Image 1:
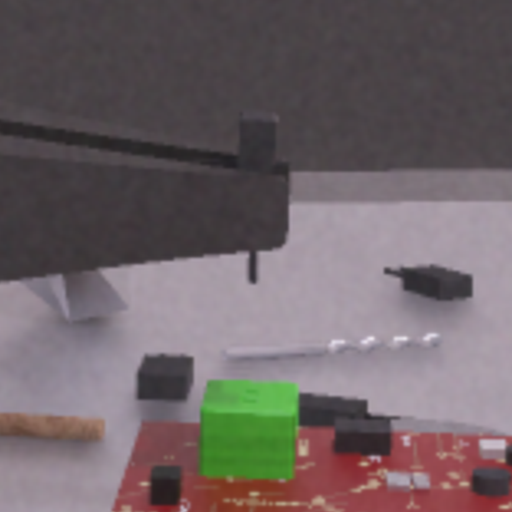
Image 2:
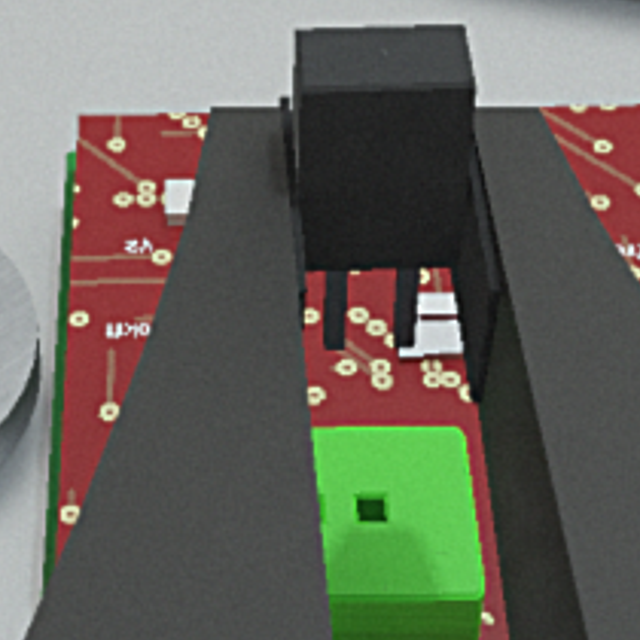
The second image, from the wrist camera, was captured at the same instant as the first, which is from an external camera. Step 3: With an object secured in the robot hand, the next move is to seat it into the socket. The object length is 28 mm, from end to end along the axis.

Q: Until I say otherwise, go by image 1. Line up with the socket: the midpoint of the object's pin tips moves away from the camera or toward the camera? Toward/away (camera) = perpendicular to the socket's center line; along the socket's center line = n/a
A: away

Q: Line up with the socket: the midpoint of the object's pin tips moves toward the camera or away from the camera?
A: away
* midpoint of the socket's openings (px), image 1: [250, 395]
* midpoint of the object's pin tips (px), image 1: [252, 279]
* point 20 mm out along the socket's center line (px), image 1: [254, 283]
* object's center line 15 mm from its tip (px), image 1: [255, 193]
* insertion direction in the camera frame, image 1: [-0.05, 0.98, 0.21]
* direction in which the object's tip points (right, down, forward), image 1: [-0.05, 0.98, 0.21]
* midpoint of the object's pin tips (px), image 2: [368, 341]
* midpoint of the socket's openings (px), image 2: [339, 508]
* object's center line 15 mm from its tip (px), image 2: [376, 198]
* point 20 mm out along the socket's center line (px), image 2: [346, 346]
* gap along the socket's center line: 21.0 mm
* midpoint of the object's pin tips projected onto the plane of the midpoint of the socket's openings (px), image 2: [359, 511]
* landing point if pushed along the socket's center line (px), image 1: [248, 397]

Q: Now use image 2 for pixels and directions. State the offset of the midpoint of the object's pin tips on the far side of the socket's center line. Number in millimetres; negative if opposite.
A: -0.1

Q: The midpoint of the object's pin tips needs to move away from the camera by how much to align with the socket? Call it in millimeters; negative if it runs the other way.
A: 0.1
